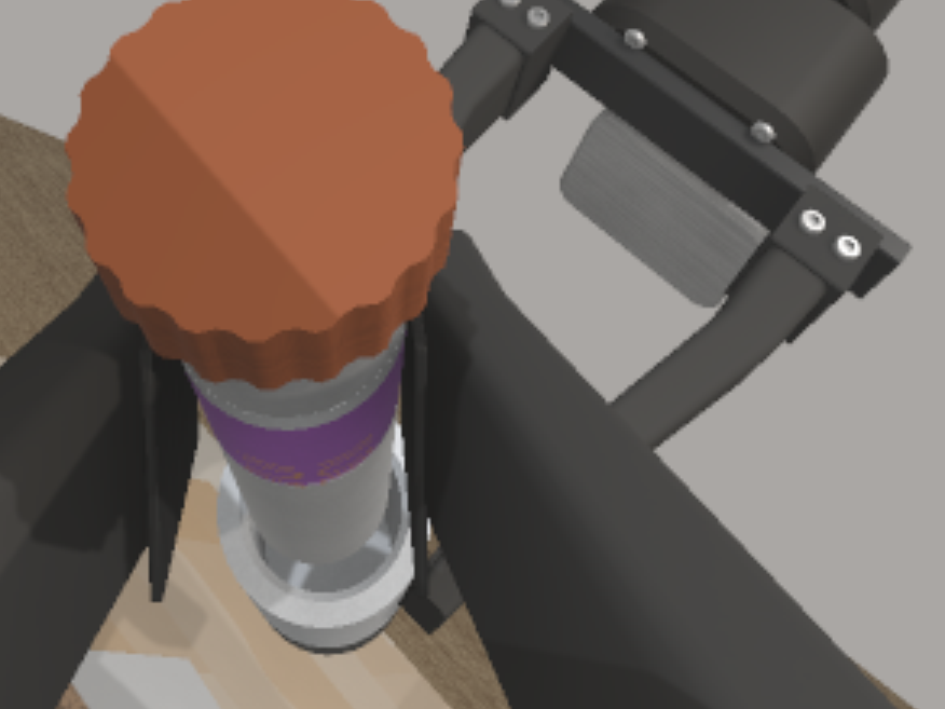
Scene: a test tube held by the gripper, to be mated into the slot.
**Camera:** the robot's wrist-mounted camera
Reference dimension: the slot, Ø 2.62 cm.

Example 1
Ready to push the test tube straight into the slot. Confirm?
Yes. It's lined up and straight, so guide it straight in.
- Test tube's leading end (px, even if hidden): (318, 487)
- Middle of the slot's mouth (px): (324, 504)
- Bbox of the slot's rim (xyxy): [247, 423, 401, 591]
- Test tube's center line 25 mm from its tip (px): (312, 453)
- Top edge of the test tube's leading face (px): (319, 420)
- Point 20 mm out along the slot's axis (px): (322, 484)
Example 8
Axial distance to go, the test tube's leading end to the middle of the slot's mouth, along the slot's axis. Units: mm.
Hard to tell when looking along the axis: about 3 to 26 mm. A side view would settle it.
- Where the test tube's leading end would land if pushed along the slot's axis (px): (319, 499)
